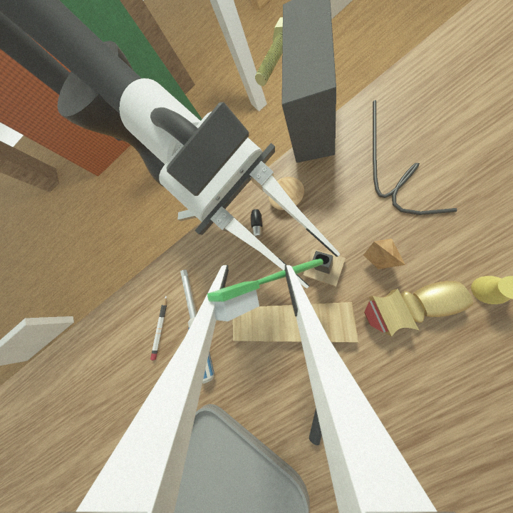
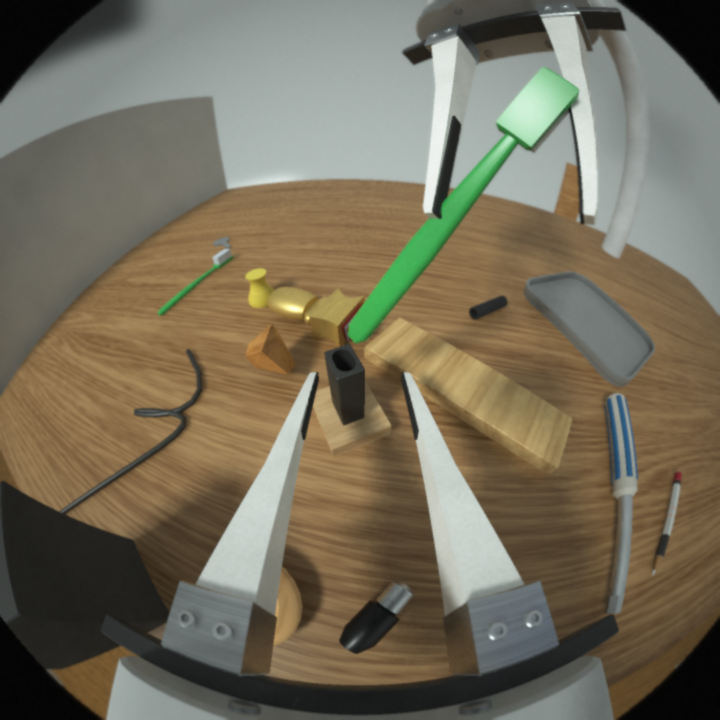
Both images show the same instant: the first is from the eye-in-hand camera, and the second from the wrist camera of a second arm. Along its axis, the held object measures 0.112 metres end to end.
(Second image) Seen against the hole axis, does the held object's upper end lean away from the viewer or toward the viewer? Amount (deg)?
Toward, 5 deg
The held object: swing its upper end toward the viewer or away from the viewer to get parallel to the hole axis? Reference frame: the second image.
Away
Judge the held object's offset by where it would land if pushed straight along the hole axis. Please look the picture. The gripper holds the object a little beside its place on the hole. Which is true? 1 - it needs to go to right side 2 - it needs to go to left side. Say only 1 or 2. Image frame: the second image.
2
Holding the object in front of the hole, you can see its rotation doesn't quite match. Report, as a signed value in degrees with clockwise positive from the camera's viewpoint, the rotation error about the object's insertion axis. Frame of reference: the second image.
-25 degrees
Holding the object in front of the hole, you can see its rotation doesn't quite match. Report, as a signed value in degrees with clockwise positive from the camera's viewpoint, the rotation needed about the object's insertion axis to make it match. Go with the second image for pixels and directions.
+25 degrees
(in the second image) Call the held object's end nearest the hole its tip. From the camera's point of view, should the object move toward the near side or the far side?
Toward the near side.
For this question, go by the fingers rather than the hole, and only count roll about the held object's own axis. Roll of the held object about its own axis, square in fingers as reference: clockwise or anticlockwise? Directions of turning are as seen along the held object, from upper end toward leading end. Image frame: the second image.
Anticlockwise
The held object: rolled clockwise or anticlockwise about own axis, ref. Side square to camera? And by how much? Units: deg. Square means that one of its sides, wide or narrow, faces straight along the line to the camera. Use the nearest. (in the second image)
Clockwise, 16 deg
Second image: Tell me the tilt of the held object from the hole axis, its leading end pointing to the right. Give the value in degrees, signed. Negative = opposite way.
-29
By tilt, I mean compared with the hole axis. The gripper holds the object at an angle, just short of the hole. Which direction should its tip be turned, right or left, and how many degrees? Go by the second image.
Right, 29 degrees
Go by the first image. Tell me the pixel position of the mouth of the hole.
(322, 259)
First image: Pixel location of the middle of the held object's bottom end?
(319, 261)
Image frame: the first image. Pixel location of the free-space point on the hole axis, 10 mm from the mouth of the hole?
(321, 256)
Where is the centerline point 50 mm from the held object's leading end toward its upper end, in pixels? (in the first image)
(288, 272)
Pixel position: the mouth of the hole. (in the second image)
(343, 360)
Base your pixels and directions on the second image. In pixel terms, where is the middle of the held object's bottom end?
(353, 337)
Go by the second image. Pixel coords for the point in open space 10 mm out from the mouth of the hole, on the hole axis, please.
(342, 342)
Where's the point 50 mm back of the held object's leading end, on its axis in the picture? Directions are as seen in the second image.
(435, 233)
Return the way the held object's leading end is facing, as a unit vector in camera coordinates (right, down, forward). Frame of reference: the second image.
[-0.47, 0.55, 0.69]
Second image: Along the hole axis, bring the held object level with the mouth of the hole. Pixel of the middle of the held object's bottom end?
(354, 356)
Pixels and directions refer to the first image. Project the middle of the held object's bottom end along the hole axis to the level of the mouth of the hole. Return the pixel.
(320, 263)
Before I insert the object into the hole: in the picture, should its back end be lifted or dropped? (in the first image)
Lifted
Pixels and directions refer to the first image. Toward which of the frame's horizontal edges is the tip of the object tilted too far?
Toward the top edge
